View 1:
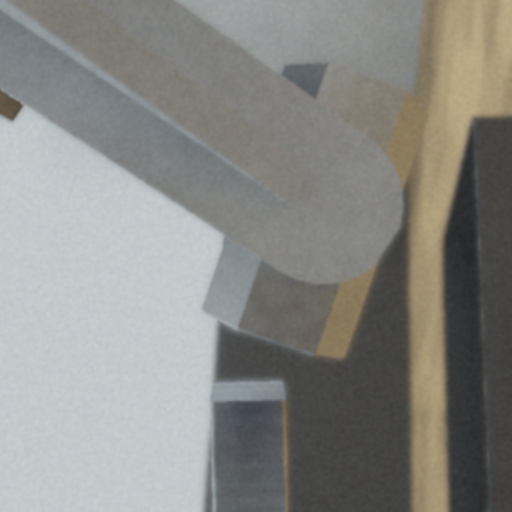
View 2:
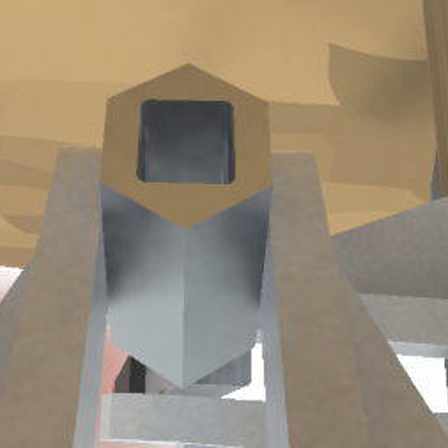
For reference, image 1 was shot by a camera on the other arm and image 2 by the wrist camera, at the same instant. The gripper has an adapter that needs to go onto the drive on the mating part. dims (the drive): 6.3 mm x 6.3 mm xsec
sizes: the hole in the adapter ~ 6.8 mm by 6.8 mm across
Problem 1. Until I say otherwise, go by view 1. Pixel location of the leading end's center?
(272, 336)

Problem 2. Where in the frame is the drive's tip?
(247, 390)

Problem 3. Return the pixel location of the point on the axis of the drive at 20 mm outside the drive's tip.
(242, 153)

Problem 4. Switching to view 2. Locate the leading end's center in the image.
(183, 305)

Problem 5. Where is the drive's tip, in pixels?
(215, 342)

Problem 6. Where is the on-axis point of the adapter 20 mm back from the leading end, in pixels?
(186, 164)

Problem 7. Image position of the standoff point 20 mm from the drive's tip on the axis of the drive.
(248, 314)

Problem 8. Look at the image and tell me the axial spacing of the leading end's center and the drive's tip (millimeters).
4 mm

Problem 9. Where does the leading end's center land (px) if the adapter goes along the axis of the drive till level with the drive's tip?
(179, 311)

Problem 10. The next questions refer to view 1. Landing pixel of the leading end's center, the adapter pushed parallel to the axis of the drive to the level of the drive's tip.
(272, 380)

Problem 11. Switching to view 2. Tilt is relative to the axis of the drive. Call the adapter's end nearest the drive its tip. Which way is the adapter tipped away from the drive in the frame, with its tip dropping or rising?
dropping

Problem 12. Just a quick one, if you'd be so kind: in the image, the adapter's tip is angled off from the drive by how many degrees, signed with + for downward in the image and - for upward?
+20°

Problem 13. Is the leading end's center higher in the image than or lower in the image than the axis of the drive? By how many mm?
higher, 2 mm

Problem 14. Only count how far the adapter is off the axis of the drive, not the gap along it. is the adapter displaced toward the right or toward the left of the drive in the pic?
toward the left

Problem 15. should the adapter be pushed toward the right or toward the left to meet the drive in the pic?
toward the right

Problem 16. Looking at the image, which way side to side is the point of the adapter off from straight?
Right

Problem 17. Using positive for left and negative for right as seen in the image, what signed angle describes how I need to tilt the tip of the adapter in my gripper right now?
4°

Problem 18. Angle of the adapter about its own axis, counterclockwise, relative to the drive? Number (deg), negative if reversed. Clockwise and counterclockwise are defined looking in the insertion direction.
0

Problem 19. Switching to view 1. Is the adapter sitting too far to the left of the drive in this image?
No

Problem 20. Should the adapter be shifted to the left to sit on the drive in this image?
Yes
